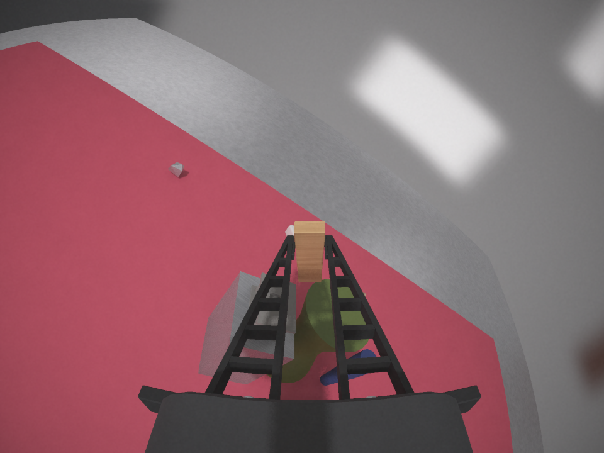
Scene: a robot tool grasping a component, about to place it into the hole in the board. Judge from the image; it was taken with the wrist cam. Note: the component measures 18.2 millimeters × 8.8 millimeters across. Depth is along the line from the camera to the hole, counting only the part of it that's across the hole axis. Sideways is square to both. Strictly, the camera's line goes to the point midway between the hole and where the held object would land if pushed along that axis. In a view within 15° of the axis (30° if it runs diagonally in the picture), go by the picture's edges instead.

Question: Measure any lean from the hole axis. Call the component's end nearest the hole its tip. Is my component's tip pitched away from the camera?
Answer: Yes.

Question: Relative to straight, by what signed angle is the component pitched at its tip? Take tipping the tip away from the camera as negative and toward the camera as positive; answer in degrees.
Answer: -30°

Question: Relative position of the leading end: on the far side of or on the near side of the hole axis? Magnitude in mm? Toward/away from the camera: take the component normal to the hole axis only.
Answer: Far side, 2 mm

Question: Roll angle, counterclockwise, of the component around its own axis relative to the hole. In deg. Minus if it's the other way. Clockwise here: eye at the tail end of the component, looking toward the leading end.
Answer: 2

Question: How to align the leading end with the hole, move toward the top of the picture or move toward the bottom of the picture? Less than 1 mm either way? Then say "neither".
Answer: Up

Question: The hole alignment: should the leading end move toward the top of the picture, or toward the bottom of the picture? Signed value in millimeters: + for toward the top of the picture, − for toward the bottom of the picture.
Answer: 5

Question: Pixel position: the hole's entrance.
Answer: (279, 299)

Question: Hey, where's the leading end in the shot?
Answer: (309, 277)

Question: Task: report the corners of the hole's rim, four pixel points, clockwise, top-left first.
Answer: (270, 292), (288, 298), (288, 306), (269, 301)

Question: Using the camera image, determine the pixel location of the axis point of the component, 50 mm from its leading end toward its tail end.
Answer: (309, 245)

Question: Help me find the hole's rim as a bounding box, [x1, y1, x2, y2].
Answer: [269, 292, 288, 306]

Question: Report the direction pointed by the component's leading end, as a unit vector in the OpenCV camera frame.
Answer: [0.03, 0.58, 0.81]

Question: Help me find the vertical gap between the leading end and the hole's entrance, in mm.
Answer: 44 mm

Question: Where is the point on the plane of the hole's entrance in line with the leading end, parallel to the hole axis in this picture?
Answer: (283, 302)

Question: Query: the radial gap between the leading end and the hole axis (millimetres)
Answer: 5 mm
